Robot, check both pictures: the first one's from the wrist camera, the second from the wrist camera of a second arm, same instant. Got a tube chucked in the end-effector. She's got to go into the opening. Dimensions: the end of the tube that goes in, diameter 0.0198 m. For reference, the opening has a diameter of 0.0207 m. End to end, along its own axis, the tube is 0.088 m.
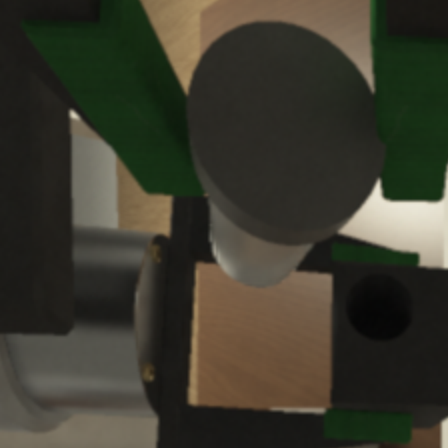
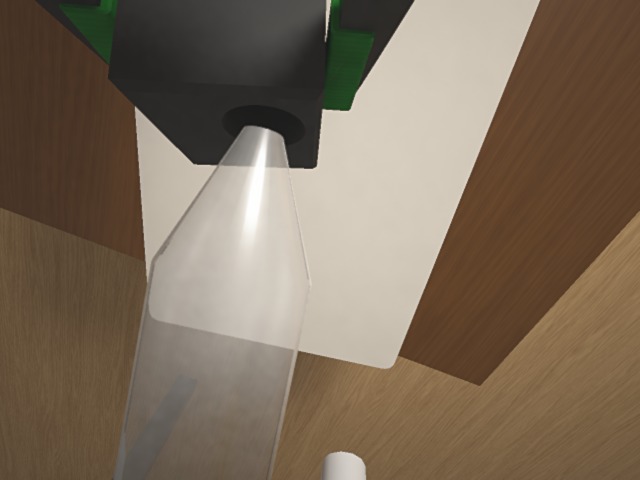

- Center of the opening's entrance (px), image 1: (380, 307)
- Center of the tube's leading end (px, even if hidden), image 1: (252, 257)
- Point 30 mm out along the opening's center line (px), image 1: (388, 272)
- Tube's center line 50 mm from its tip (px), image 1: (267, 208)
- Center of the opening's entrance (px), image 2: (264, 128)
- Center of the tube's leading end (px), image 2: (263, 133)
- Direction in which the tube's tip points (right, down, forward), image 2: [0.20, -0.98, -0.06]
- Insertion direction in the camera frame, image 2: [0.02, -0.99, 0.13]
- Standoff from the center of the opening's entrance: 18.8 mm
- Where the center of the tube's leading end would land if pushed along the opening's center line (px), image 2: (270, 2)
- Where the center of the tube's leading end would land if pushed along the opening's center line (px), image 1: (262, 281)
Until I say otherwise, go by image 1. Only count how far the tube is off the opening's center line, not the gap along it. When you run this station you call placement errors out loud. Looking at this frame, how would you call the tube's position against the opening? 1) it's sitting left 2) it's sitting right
1
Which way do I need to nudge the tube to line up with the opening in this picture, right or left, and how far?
Right, 33.8 mm
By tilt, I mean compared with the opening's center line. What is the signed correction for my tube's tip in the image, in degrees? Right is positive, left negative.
10°
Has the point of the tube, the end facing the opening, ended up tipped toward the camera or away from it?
Away from it
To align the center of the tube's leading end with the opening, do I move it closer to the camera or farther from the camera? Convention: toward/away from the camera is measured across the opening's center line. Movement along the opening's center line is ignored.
Closer
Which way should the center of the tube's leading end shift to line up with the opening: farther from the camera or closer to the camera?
Closer
